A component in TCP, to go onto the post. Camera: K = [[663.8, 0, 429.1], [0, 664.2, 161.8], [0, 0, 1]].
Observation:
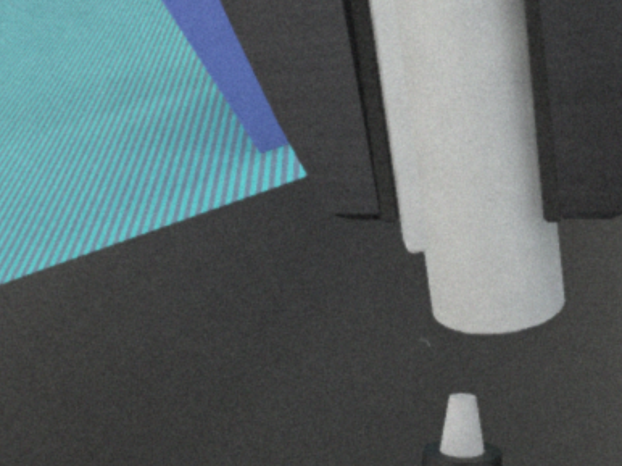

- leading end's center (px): (498, 305)
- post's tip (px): (462, 396)
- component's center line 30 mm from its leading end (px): (470, 75)
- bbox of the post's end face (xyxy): [449, 393, 475, 399]
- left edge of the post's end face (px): (449, 395)
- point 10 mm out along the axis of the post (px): (463, 325)
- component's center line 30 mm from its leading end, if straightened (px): (499, 81)
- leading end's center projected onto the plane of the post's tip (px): (497, 415)
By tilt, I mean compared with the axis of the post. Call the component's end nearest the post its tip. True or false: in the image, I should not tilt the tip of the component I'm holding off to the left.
False
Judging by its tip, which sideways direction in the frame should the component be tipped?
Left
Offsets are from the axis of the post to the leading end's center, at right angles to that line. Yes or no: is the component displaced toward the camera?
Yes
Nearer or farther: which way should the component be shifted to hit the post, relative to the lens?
Farther
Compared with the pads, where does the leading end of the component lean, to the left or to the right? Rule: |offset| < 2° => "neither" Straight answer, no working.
neither
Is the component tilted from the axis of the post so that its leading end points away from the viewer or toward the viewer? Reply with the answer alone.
away
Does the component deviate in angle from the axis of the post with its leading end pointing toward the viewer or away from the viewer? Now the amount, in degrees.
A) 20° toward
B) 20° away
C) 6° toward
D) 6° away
B
